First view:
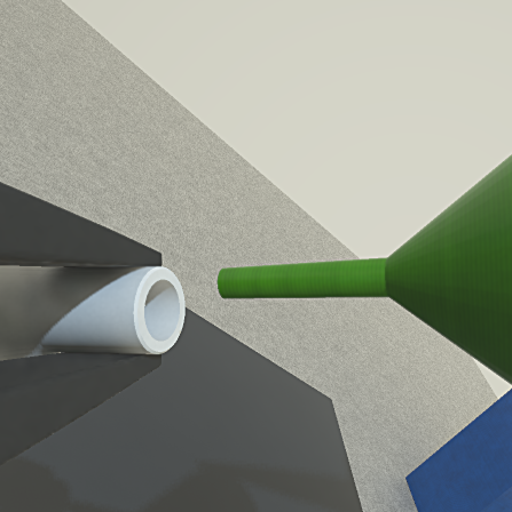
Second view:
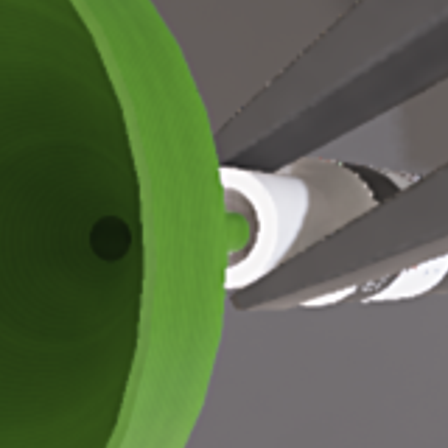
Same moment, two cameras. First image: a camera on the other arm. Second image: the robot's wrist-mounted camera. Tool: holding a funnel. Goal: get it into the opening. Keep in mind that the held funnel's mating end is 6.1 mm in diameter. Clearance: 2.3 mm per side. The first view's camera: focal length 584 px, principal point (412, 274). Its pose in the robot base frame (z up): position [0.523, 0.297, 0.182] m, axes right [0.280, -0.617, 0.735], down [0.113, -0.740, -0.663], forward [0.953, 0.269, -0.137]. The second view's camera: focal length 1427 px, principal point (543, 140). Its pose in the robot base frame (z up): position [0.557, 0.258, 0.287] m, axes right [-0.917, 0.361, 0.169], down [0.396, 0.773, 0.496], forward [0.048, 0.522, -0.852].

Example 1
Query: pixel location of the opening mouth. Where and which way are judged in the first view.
(162, 310)

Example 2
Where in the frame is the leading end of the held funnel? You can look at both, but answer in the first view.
(224, 283)

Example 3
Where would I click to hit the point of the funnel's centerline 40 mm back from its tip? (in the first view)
(479, 274)

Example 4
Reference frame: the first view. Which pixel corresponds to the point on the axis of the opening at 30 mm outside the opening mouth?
(330, 311)

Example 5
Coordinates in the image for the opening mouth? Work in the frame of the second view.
(220, 227)

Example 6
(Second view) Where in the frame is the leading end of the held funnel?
(229, 231)

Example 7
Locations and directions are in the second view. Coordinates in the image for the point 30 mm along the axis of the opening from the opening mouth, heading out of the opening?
(93, 222)

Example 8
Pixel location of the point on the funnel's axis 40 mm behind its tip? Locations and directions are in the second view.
(28, 243)

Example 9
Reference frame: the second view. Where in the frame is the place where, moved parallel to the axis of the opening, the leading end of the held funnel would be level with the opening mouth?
(281, 233)

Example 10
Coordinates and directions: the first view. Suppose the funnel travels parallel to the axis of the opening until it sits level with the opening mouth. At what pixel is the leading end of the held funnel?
(138, 283)

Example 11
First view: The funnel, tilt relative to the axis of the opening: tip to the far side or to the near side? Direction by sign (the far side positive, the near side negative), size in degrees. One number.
-1

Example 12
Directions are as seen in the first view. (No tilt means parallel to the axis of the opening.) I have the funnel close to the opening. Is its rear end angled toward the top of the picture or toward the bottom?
Top

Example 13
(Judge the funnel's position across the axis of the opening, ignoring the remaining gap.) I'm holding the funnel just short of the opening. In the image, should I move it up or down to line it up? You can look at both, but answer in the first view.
down

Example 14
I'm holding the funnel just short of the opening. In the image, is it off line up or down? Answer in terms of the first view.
up

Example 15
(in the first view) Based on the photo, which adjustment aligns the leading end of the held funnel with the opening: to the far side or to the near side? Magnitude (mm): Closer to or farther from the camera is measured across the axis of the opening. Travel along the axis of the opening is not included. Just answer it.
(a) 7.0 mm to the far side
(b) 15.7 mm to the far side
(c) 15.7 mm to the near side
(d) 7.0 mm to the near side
a
